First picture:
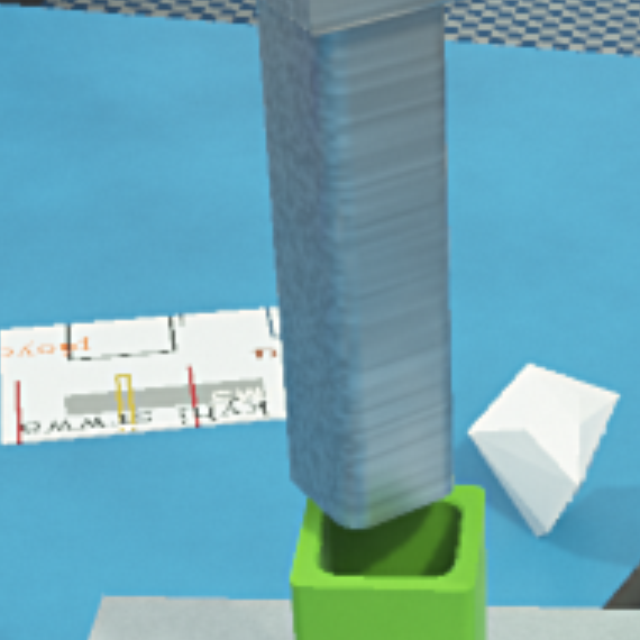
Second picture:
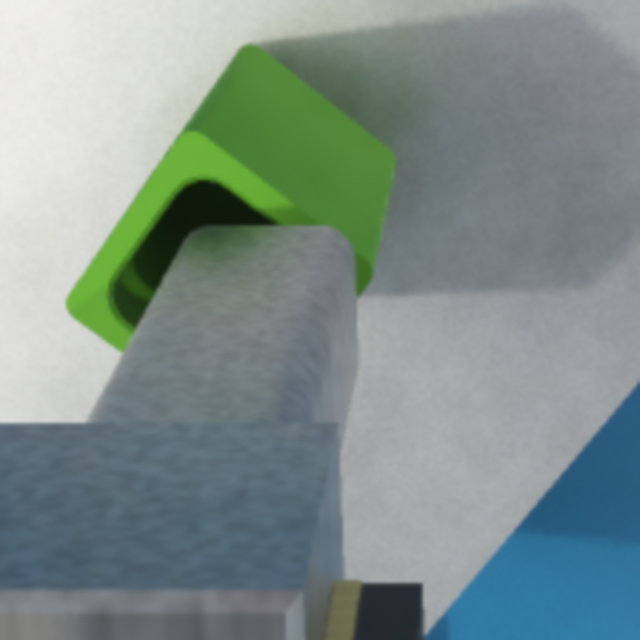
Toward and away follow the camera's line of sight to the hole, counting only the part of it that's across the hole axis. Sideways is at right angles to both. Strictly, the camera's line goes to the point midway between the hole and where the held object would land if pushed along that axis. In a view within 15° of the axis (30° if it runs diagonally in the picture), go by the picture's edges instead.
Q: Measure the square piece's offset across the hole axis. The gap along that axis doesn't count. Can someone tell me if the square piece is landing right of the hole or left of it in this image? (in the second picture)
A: It's landing right of it.
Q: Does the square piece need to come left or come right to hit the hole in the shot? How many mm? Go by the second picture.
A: Left, 5.9 mm
